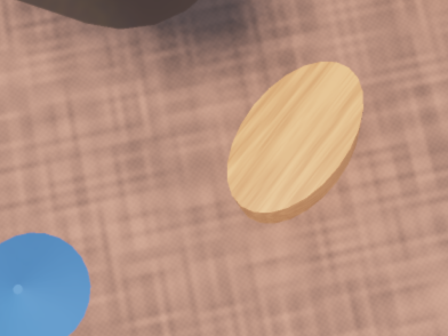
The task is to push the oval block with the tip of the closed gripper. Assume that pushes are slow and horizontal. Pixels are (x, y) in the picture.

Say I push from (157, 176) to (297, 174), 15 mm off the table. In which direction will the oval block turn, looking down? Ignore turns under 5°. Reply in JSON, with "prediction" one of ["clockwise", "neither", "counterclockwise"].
{"prediction": "counterclockwise"}
